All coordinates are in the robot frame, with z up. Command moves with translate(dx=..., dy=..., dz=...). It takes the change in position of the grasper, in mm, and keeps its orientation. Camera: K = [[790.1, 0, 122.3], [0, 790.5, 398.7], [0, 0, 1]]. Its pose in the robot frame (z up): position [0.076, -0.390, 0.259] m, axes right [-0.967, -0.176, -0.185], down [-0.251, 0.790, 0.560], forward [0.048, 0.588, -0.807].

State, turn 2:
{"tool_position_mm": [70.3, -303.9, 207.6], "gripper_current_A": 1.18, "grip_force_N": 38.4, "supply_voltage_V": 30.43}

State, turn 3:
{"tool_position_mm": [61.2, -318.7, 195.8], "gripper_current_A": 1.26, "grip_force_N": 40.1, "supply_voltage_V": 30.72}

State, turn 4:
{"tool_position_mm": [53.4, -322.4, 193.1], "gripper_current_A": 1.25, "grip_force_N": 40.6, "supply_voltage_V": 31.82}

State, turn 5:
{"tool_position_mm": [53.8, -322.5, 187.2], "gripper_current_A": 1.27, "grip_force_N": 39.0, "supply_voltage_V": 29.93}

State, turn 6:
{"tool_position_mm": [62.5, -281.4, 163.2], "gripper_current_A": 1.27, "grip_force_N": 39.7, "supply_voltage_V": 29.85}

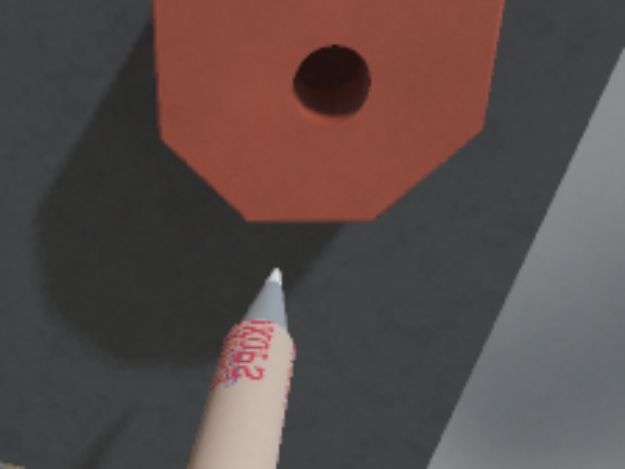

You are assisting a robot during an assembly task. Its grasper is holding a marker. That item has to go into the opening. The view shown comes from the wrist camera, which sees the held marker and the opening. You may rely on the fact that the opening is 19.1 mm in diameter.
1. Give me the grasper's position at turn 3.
[61.2, -318.7, 195.8]
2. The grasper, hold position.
translate(dx=0.0, dy=0.0, dz=0.0)
